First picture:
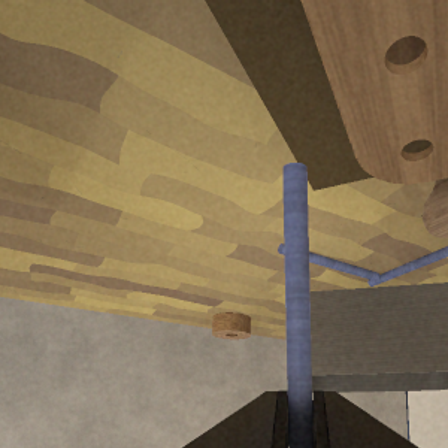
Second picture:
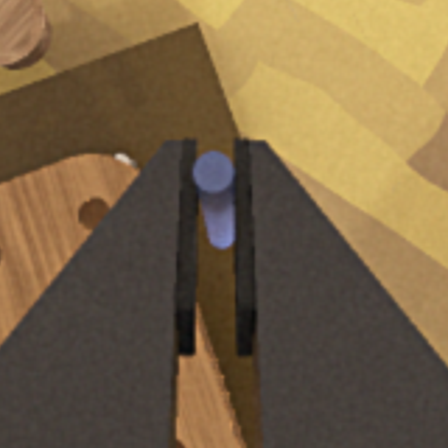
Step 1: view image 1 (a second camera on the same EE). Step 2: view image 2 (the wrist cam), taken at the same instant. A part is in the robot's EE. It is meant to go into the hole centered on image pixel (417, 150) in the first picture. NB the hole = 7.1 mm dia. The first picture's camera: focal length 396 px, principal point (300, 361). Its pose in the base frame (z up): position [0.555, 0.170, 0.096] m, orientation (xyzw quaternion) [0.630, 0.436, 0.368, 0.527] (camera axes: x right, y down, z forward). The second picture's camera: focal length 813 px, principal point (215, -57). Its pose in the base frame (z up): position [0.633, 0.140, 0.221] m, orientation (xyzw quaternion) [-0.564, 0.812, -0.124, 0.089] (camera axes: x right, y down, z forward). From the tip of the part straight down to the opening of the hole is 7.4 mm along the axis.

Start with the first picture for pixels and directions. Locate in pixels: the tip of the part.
(294, 168)

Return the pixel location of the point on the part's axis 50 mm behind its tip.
(300, 401)

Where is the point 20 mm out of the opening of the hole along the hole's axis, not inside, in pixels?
(422, 232)

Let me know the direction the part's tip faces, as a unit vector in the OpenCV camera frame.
[-0.02, -1.00, 0.02]

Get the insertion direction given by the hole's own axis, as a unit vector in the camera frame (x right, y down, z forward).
[0.00, -0.99, 0.17]

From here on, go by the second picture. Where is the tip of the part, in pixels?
(221, 234)

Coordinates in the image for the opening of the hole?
(94, 214)

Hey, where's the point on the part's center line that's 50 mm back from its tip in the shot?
(216, 195)

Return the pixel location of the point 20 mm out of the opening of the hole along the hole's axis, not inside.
(79, 215)

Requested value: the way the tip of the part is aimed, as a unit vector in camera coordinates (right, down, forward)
[0.02, 0.44, 0.90]

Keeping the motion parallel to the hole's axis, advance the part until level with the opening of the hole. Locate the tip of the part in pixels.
(221, 233)

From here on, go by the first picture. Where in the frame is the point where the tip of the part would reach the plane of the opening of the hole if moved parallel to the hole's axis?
(294, 138)

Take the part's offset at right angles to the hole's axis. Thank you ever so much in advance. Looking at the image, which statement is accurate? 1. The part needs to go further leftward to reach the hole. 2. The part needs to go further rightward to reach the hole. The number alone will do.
2

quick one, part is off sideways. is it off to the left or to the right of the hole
to the left

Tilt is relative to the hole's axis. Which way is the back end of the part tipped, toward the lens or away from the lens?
Away from the lens

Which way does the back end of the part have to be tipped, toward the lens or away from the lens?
Toward the lens

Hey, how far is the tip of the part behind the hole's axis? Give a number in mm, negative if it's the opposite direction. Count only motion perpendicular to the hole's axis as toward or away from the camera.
-8

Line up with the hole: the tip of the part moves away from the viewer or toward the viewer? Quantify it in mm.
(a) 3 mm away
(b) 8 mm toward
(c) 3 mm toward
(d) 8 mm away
d

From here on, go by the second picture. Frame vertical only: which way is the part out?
Toward the bottom

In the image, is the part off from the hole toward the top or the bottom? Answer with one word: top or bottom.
bottom

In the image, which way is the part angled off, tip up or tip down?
Tip down

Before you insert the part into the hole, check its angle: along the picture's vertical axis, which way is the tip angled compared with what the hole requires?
Down
